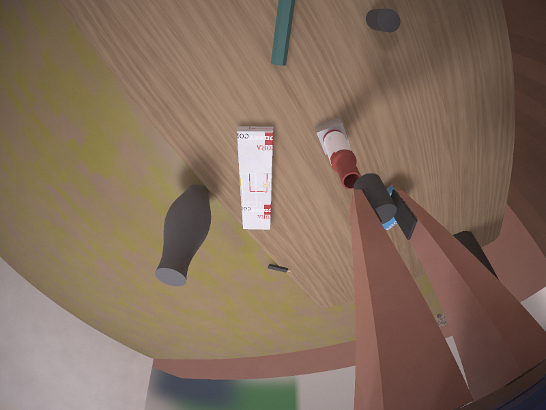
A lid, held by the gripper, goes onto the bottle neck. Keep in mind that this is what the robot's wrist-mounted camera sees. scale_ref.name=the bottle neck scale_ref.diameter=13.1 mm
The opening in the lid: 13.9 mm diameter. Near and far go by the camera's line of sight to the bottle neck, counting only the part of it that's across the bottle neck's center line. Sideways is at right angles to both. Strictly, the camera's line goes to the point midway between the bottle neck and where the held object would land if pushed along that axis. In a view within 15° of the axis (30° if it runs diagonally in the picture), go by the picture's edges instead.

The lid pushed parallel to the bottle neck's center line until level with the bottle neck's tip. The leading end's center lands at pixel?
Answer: x=361, y=173

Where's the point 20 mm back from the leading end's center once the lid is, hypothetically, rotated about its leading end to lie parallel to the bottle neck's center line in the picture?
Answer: x=377, y=207

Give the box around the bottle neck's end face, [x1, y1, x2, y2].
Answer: [341, 172, 362, 189]

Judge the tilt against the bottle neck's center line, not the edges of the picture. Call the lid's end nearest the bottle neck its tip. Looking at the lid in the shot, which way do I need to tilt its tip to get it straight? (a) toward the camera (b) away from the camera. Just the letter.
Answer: b

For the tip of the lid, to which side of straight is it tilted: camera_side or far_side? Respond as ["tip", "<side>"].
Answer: ["tip", "camera_side"]

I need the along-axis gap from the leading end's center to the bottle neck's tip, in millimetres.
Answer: 11.1 mm

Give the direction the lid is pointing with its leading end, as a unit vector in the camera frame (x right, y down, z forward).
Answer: [-0.11, -0.73, 0.67]

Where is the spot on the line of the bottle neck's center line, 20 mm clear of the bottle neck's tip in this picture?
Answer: x=360, y=202

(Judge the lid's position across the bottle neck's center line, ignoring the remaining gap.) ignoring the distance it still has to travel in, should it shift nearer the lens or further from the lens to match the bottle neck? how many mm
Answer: further from the lens, 2.6 mm

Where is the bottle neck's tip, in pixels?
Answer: x=352, y=181

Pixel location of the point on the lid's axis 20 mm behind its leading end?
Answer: x=379, y=210

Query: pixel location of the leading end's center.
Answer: x=366, y=183

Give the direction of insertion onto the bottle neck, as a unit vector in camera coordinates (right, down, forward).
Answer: [0.00, -0.65, 0.76]

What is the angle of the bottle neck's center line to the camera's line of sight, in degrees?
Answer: 39 degrees
